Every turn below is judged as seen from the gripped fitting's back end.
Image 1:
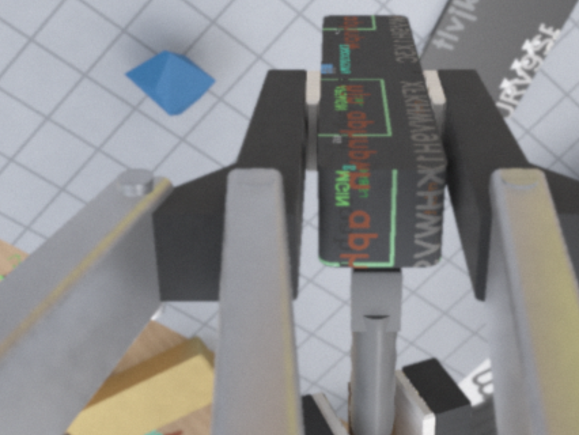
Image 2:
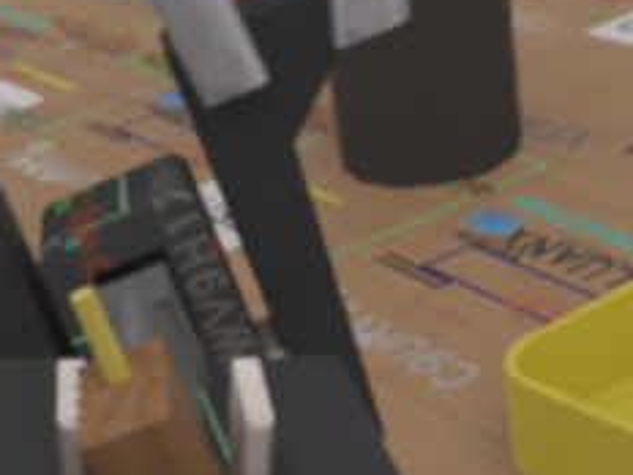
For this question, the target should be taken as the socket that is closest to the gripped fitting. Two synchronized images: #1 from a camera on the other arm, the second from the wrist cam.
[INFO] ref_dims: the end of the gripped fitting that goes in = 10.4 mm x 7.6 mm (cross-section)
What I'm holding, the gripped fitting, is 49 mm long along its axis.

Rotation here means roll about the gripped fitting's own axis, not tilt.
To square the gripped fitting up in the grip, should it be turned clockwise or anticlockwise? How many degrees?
Clockwise, 23°
